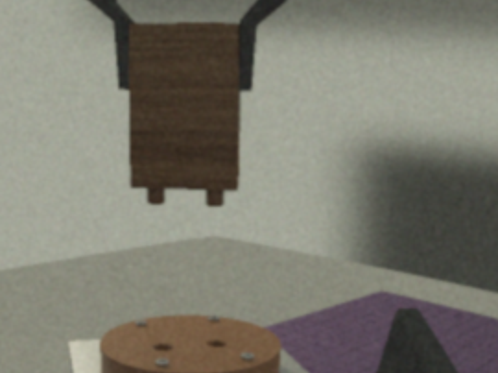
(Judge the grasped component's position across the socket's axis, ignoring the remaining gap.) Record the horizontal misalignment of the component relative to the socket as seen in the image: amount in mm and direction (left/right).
2.5 mm left
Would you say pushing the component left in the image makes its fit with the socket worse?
Yes
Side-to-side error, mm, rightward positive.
-2.5 mm
